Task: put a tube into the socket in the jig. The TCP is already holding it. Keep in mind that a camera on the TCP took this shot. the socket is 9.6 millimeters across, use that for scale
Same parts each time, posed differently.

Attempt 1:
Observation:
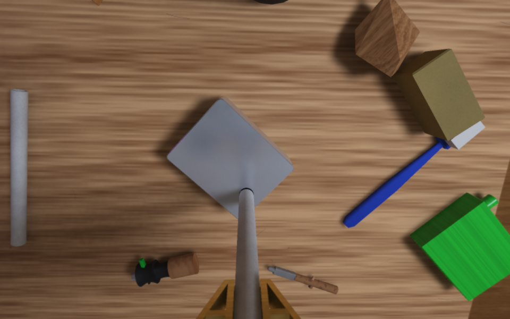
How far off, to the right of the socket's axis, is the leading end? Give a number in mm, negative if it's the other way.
0.0

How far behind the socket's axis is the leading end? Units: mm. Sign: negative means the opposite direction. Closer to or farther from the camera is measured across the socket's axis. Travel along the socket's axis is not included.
0.0

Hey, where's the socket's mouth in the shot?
(246, 194)

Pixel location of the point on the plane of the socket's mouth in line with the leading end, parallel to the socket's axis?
(246, 194)

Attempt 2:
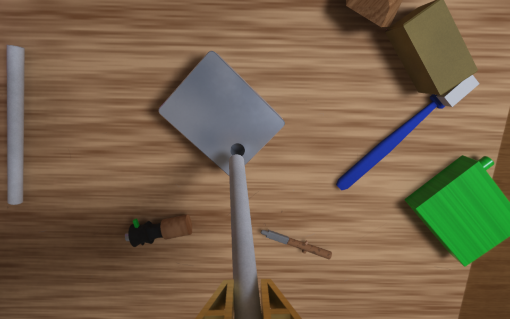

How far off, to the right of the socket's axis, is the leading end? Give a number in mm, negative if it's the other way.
-0.1

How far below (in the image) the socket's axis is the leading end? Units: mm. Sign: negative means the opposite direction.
+2.9

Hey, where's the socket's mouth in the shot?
(237, 150)

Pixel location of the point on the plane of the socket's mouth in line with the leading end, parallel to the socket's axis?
(237, 154)

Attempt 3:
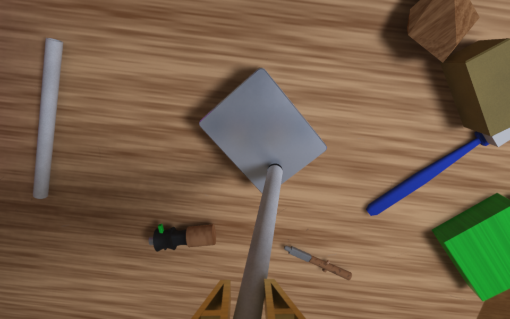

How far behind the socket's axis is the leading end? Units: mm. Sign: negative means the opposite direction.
-1.3

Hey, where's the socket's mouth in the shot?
(274, 170)

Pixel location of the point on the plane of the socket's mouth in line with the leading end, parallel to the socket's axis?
(274, 168)

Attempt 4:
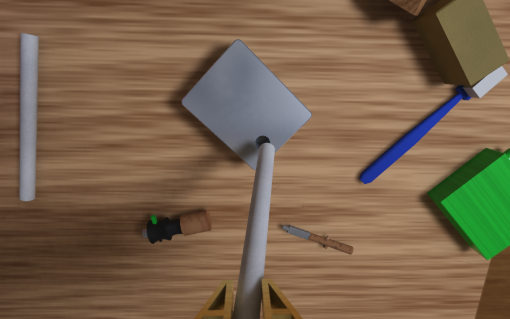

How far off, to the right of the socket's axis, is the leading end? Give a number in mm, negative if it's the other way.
+1.9

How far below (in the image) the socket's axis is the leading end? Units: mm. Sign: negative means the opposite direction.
+0.7

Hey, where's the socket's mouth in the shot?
(262, 143)

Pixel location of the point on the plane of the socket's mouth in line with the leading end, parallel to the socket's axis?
(265, 144)

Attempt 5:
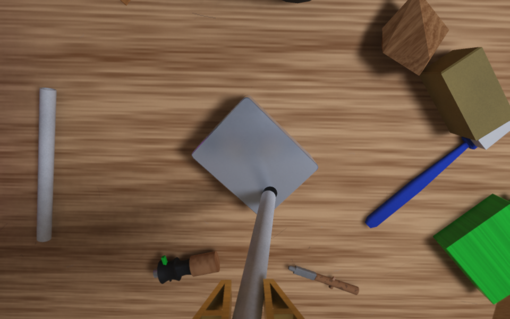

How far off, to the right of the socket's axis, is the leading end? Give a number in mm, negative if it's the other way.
-1.3

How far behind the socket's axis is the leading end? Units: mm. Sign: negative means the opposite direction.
+1.2

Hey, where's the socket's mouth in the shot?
(269, 193)

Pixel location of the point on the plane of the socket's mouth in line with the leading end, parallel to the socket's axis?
(268, 195)
